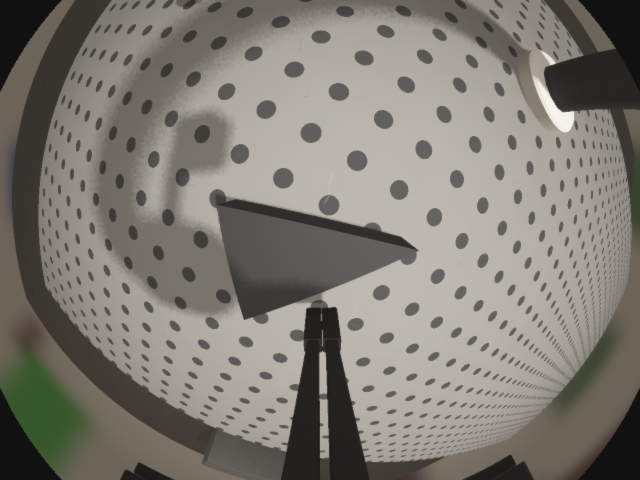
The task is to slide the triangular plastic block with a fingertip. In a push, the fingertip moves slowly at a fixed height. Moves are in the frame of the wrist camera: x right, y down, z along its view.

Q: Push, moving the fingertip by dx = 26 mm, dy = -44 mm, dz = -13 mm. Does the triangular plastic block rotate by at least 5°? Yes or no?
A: Yes

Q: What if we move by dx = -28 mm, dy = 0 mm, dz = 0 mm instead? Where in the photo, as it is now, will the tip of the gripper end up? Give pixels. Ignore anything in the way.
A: (279, 313)

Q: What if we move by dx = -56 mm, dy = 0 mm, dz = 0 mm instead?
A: (240, 310)

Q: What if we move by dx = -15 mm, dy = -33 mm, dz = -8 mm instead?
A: (296, 266)
